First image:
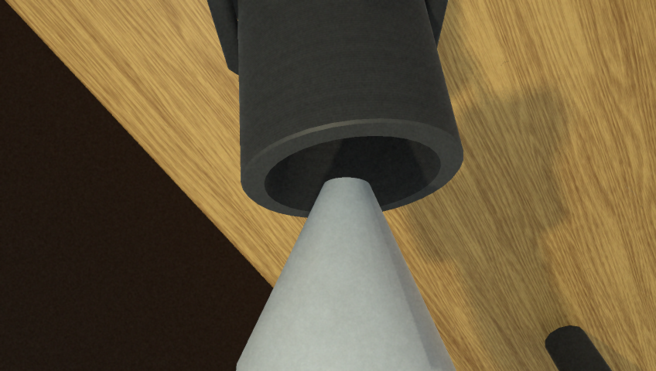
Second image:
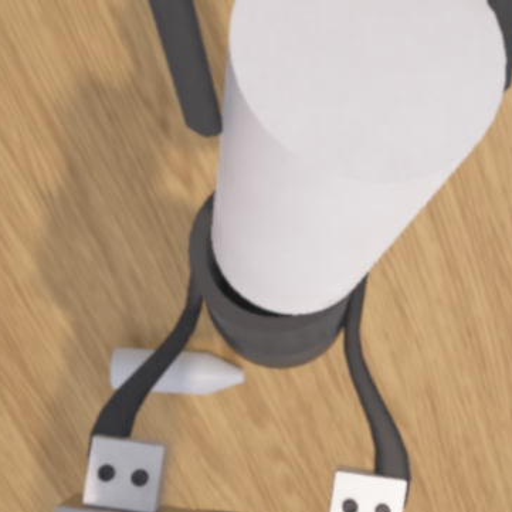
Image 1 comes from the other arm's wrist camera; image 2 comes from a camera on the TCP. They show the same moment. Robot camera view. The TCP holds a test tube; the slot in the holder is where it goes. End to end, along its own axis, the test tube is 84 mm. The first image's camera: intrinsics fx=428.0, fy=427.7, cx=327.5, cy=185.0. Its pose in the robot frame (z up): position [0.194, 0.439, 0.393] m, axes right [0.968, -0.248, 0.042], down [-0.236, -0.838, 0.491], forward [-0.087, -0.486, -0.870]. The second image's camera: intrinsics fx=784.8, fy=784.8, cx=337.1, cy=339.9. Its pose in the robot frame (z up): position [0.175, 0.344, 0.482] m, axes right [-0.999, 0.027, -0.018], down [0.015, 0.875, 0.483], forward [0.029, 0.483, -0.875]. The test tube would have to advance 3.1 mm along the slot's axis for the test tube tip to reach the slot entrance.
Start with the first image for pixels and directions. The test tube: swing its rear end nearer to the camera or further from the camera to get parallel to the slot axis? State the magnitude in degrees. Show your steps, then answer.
If it were straight, the test tube would be seen about 66° from end-on
It's seen about 70° from end-on
Its rear end leans 70 - 66 = 4° further from the camera, so its tip points nearer to the camera
Final answer: nearer, 4°

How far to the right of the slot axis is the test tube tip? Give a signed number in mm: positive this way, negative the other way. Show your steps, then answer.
Tip at [346, 185], slot at [352, 181]
Gap along the axis ≈ 3.1 mm
Pushed straight in, it lands at [344, 167]
Its miss has a component of 6.2 px to the left
Scale that way ≈ 6.39 px/mm
Offset = 6.2 / 6.39 = 1.0 mm
Final answer: -1.0

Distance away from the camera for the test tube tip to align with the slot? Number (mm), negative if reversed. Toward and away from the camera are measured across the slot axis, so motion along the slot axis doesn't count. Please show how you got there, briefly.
The first image: tip at [346, 185], slot at [352, 181]
The second image: tip at [277, 272], slot at [274, 249]
Let g be the gap along the axis, d the offset away from the first image's camera, and s the offset to the right in the first image
s ≈ -1.0 mm
In the first image it looks 0.6 mm out along the axis: 0.91 g + 0.41 d = 0.6
In the second image it looks -4.6 mm out along the axis: 0.24 g + 0.95 d + 0.17 s = -4.6
Solving: g = 3.1 mm, d = -5.5 mm
Final answer: 5.5

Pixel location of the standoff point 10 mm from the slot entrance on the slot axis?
[360, 240]

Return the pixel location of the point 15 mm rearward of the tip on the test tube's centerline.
[345, 289]

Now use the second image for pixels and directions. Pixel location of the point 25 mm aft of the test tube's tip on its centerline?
[293, 234]

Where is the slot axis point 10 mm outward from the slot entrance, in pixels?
[273, 236]

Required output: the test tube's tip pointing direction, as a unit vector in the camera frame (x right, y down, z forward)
[-0.18, 0.17, 0.97]

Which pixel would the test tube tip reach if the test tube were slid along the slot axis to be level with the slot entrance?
[277, 275]
